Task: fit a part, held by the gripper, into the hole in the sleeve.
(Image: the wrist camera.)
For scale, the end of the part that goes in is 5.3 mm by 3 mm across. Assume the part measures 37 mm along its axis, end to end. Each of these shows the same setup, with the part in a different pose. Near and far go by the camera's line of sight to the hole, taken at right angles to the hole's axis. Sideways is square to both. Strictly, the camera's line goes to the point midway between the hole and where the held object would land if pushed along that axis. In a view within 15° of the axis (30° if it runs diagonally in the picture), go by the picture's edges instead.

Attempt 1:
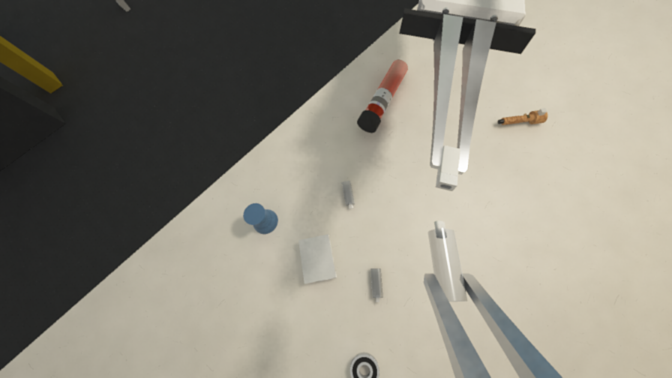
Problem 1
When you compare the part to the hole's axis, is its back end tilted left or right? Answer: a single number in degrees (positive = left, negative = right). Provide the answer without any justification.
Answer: -14.6

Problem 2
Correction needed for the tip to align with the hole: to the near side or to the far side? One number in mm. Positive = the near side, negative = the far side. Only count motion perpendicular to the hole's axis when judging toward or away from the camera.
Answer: -1

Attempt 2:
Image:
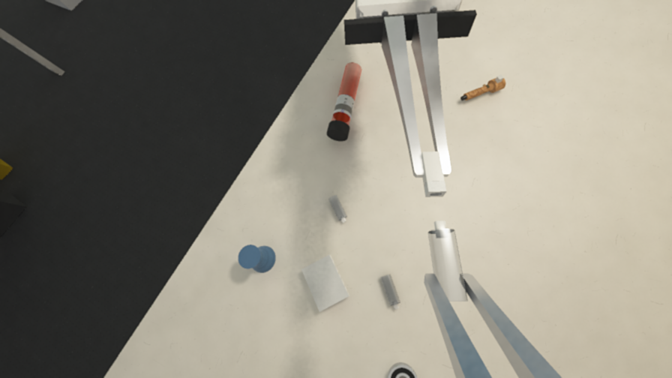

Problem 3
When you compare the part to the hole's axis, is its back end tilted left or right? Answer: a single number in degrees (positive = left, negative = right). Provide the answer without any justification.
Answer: 0.4

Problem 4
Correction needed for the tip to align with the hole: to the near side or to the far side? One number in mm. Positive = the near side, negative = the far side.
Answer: 1

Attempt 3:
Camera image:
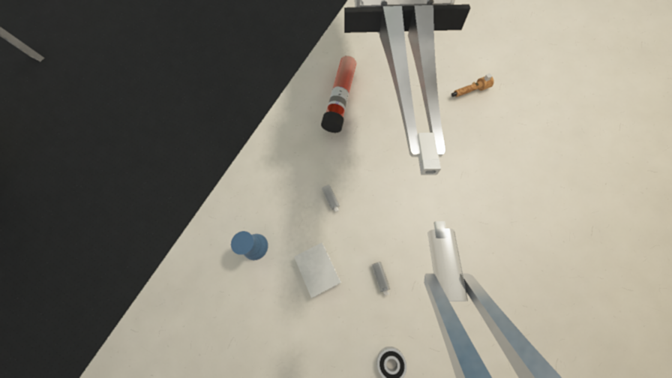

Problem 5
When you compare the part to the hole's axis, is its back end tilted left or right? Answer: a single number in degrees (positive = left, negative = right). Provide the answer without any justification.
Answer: 0.0

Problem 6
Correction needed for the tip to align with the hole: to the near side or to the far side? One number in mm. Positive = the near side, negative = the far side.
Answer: 0
